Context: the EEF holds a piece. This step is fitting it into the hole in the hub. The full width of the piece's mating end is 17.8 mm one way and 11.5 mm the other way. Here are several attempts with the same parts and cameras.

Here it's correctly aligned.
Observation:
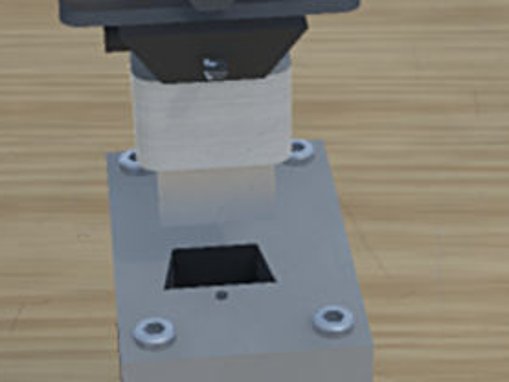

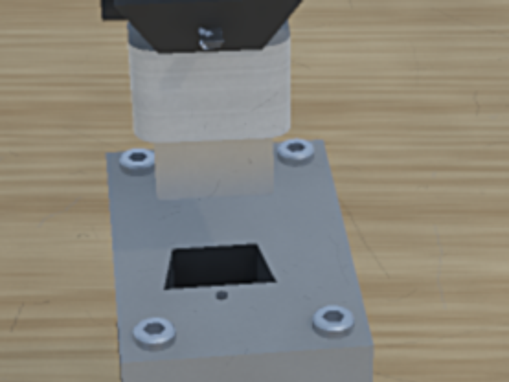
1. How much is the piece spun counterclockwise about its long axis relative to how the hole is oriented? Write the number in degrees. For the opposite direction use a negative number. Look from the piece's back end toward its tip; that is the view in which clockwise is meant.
-2.0
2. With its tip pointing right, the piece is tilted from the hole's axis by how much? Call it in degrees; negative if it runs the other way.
0.0
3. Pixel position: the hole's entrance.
(217,265)

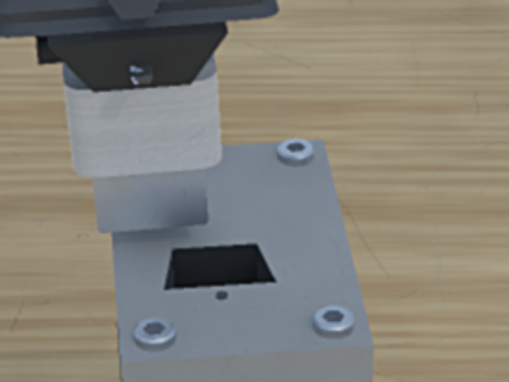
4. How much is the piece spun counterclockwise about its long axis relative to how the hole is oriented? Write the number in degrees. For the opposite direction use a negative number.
0.7
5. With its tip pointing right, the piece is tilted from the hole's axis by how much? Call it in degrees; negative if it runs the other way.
1.1
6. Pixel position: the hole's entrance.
(217,265)

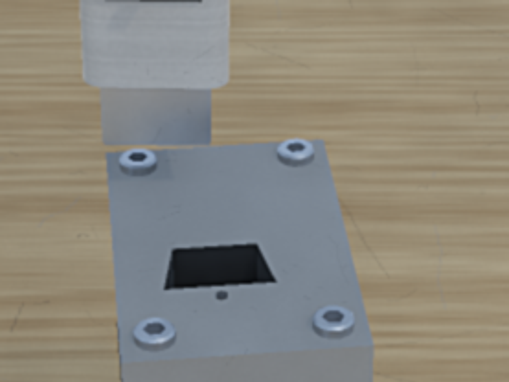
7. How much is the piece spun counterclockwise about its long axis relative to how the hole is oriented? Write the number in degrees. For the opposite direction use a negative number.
-5.1
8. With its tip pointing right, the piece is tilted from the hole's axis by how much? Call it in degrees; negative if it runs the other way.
-2.0
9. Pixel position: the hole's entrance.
(217,265)

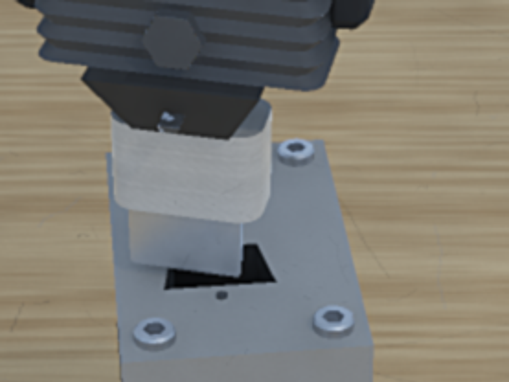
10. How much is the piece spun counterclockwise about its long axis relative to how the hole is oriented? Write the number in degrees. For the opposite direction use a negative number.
-17.4
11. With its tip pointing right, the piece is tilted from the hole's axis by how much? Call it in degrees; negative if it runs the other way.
-1.5
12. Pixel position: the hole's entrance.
(217,265)

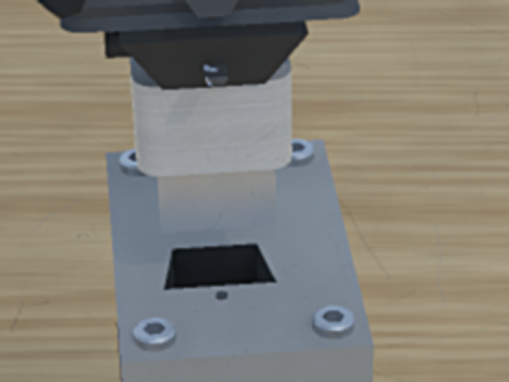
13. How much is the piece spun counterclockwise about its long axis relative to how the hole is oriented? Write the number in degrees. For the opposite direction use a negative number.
0.0
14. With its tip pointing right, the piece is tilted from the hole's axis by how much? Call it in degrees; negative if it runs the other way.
0.0
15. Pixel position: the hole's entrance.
(217,265)

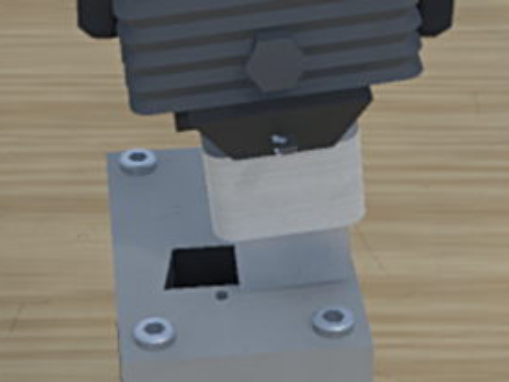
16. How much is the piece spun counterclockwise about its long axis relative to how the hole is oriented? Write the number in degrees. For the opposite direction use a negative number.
0.1
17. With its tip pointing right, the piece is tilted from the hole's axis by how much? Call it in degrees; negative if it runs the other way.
4.8
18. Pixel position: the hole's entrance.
(217,265)
